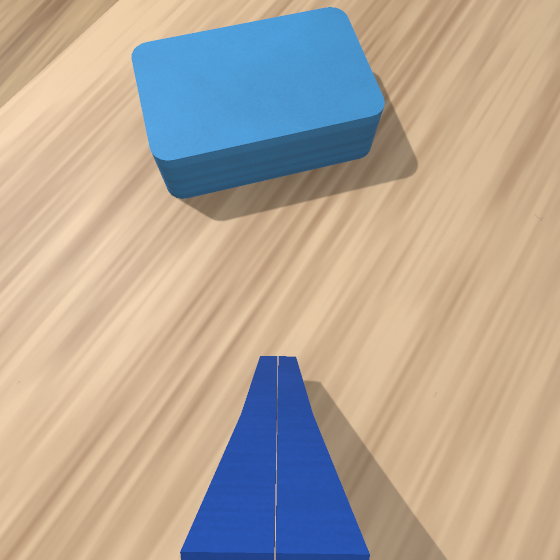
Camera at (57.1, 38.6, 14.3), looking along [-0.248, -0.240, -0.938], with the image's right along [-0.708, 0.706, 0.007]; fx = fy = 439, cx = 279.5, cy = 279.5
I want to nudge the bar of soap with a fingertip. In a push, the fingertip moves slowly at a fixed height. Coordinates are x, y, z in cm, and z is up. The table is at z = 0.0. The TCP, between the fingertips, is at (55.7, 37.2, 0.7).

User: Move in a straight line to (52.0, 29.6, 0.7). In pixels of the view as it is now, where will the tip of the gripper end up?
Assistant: (203, 152)

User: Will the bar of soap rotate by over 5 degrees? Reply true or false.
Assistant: true

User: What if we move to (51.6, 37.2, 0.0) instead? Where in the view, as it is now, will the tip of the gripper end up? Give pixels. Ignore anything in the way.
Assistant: (363, 289)

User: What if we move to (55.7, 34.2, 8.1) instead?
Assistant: (150, 176)
